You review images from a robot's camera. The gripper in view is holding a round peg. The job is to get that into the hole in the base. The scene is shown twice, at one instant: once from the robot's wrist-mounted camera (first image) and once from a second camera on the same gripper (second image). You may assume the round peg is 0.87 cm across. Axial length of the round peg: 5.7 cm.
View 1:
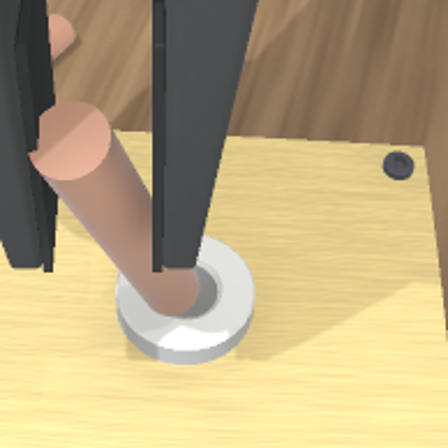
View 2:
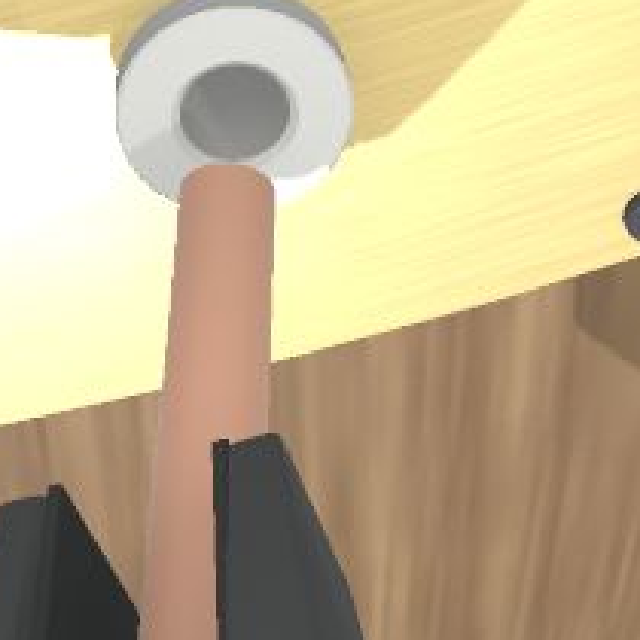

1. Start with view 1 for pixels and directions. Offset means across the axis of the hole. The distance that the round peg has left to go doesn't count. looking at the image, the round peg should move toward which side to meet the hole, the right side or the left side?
the right side
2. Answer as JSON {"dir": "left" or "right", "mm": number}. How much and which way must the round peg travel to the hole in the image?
{"dir": "right", "mm": 2.2}
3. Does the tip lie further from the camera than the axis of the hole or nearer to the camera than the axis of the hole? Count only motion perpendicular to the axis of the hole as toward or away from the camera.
nearer
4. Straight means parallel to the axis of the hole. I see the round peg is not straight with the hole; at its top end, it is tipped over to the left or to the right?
It is tipped to the left.
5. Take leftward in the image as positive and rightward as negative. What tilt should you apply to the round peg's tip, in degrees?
11°
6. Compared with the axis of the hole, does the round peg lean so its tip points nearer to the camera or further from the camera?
further
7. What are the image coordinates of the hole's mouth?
(185, 287)
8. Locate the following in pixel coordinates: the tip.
(171, 288)
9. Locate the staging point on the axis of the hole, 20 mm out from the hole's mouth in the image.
(189, 212)
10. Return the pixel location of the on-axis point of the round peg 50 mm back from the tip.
(86, 165)
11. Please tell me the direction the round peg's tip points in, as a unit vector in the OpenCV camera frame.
[0.20, 0.33, 0.92]
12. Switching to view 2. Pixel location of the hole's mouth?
(235, 117)
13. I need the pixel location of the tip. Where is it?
(227, 192)
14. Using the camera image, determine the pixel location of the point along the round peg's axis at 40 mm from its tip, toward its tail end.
(200, 618)
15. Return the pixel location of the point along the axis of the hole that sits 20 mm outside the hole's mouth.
(248, 243)
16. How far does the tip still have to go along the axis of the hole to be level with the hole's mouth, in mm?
5.8 mm
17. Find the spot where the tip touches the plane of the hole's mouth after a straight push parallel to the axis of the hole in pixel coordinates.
(224, 158)
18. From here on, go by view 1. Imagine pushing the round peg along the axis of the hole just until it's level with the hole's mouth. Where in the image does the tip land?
(170, 308)
